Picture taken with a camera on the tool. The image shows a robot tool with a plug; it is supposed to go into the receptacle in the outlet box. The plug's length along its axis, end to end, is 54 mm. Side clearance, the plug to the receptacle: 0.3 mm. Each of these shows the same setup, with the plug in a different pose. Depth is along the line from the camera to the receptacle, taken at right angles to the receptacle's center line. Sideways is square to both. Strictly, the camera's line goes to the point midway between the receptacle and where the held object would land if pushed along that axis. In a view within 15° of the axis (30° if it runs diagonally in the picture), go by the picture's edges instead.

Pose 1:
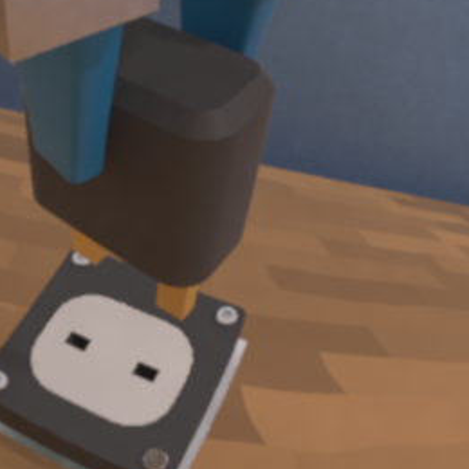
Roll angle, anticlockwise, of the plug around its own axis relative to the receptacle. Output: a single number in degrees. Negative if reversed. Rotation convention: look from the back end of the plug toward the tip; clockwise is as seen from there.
-12.0
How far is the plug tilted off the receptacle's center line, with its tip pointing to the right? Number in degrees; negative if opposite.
-2.4
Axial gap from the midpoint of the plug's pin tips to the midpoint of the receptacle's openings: 53.4 mm

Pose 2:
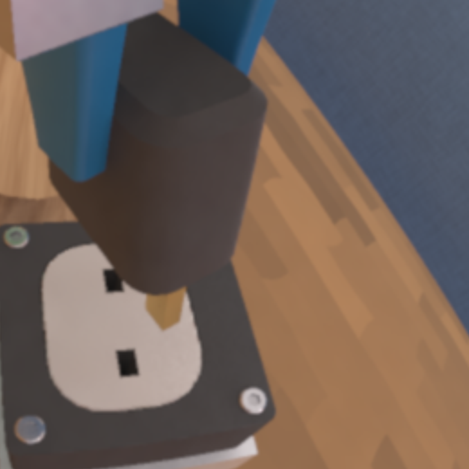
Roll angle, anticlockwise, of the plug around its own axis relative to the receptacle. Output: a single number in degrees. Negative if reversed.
+21.4
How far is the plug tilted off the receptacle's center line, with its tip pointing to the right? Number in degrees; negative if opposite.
+6.9
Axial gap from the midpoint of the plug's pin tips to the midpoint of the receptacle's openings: 20.1 mm

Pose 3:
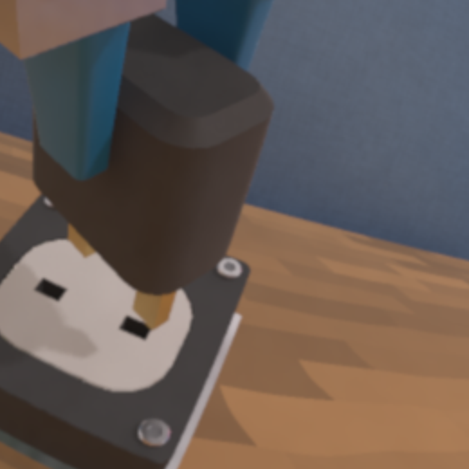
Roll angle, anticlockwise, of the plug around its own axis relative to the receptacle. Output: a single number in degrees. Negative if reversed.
-26.8
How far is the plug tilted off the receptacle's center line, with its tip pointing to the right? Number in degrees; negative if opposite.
+0.2
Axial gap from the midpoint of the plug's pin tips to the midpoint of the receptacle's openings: 16.6 mm

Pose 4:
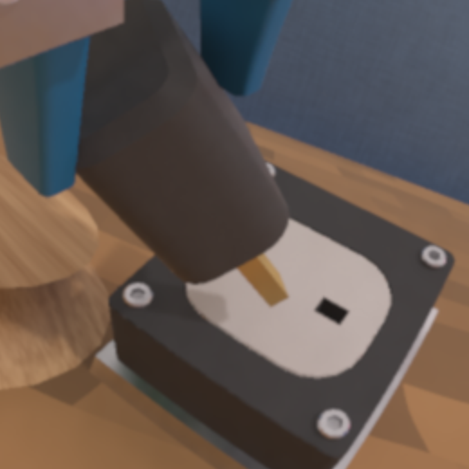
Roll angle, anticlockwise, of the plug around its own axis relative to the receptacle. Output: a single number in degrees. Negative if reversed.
-39.1
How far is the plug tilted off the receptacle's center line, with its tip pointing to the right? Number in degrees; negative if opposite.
+28.4
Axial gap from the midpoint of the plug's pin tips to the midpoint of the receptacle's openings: 12.7 mm

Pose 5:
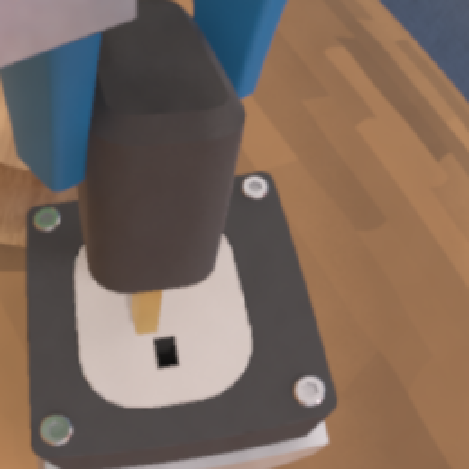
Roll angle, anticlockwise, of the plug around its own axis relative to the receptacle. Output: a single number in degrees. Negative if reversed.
+3.4
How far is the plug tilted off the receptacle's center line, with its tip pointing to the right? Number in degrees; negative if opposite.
-8.6
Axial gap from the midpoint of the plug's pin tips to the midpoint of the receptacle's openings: 5.3 mm

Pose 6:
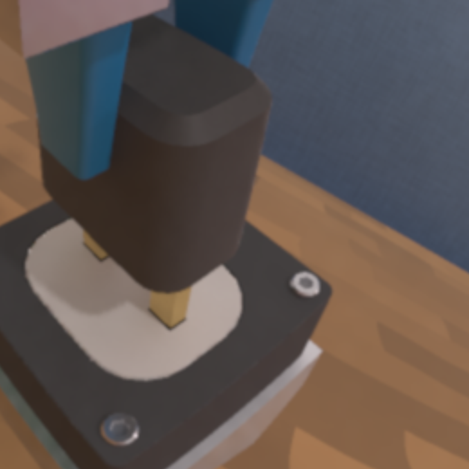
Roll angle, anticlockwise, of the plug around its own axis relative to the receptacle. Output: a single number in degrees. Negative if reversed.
0.0
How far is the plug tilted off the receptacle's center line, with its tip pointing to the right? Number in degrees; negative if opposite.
0.0
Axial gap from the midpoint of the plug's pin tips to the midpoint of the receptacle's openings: 0.2 mm

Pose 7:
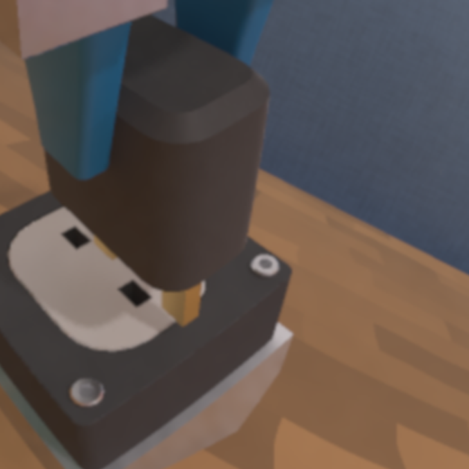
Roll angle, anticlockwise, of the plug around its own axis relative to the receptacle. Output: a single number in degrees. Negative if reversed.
0.0
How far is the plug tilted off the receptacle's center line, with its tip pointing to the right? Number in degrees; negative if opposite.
+0.6
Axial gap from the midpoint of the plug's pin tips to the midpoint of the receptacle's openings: 6.3 mm

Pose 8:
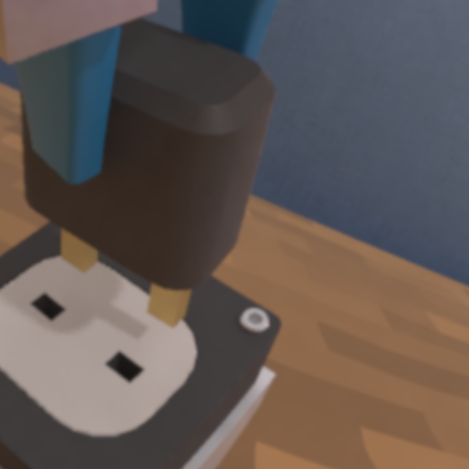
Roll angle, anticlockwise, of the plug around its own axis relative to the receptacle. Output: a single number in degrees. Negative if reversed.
+4.1
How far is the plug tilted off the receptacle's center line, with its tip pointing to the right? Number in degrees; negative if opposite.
-1.6
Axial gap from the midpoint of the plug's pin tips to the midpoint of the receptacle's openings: 9.3 mm
